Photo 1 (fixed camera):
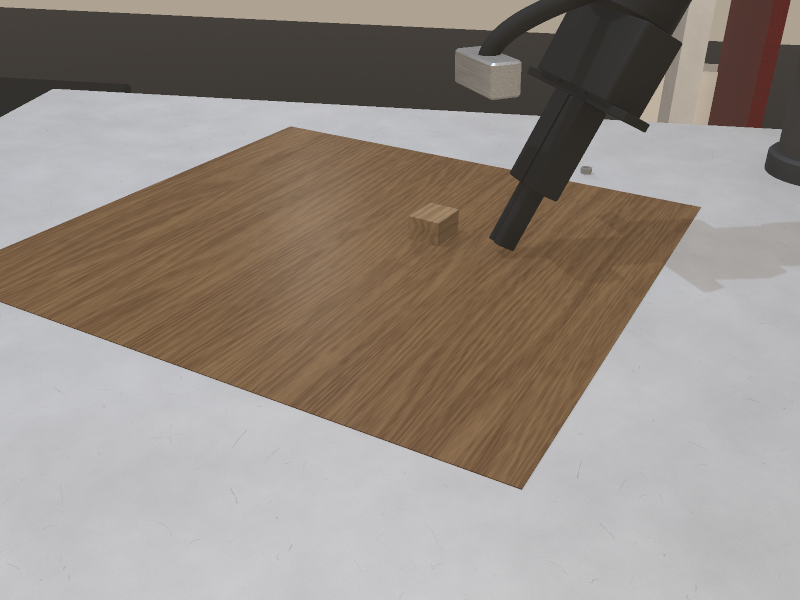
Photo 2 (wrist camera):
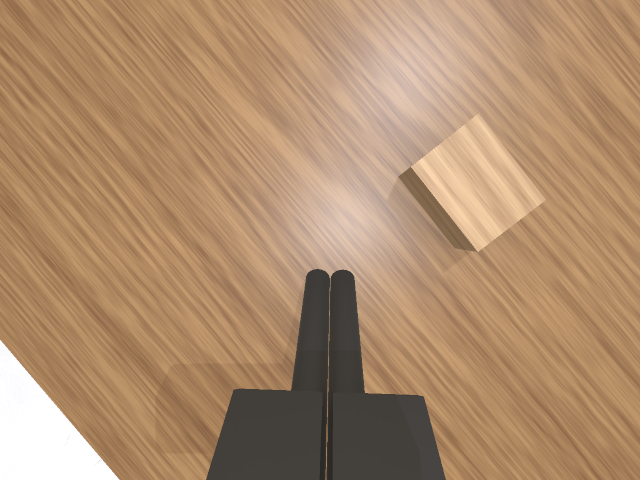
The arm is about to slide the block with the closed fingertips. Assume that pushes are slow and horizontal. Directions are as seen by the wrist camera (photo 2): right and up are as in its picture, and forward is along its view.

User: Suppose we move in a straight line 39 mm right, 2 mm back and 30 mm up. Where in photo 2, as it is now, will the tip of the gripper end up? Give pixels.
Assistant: (443, 204)

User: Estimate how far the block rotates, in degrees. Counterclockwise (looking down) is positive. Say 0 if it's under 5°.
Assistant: 0

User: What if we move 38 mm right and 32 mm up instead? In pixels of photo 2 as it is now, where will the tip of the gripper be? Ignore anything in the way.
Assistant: (439, 198)

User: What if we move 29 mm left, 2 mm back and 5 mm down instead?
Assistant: (246, 305)

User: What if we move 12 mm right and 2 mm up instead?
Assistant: (363, 284)
